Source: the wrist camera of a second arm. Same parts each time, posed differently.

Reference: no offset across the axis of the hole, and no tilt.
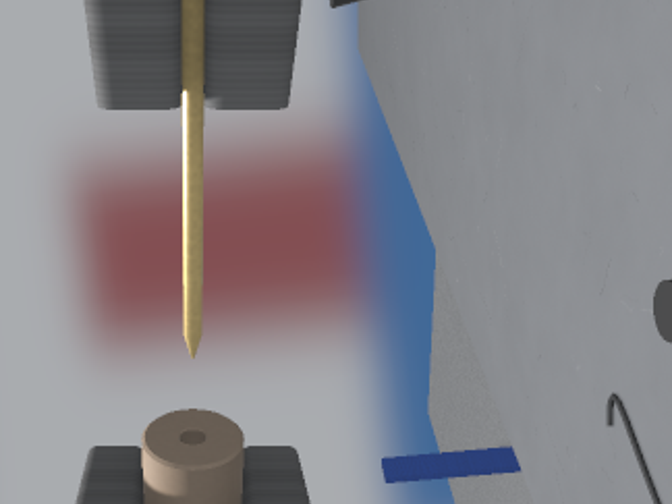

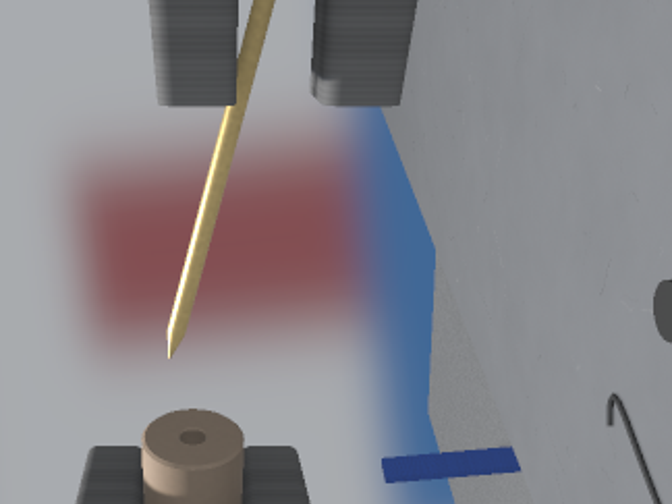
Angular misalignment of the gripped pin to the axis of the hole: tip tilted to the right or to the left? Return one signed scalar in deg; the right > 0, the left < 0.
-15
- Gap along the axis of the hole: 11 mm

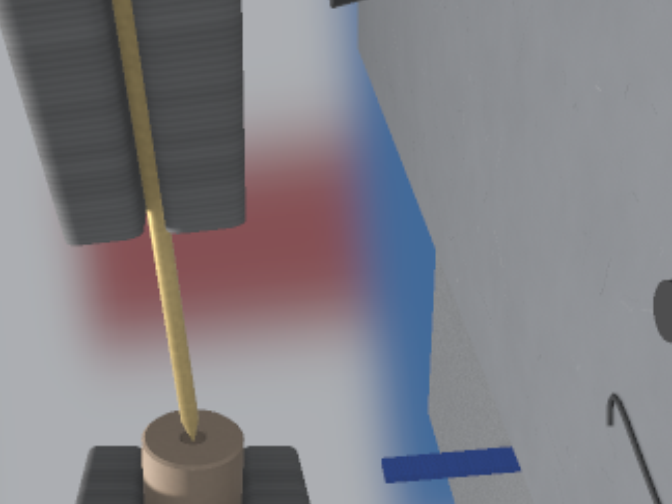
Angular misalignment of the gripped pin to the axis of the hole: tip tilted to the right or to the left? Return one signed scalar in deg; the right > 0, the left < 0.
+7
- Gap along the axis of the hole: 0 mm

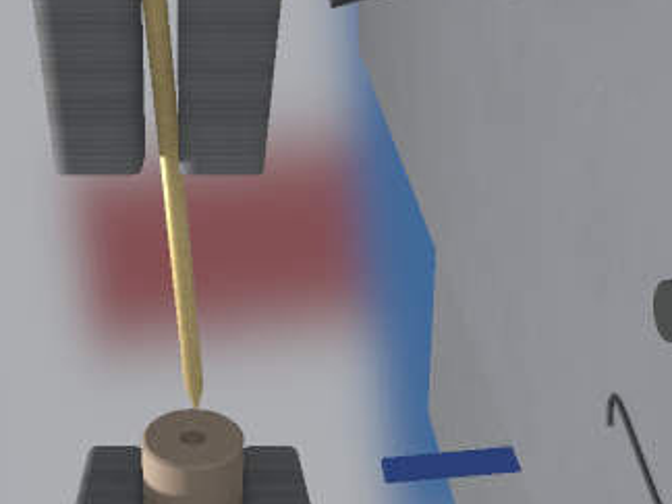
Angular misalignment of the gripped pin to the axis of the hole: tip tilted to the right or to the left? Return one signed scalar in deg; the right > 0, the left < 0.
+5
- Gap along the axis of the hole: 6 mm

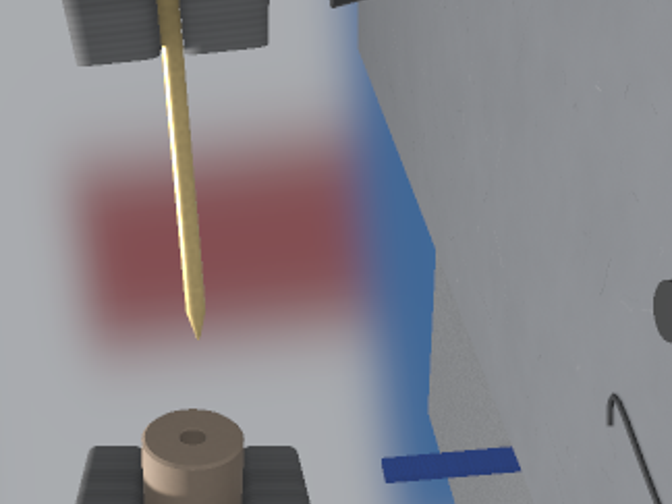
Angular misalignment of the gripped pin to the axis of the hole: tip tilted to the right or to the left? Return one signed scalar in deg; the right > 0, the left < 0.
+5
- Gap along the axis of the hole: 16 mm
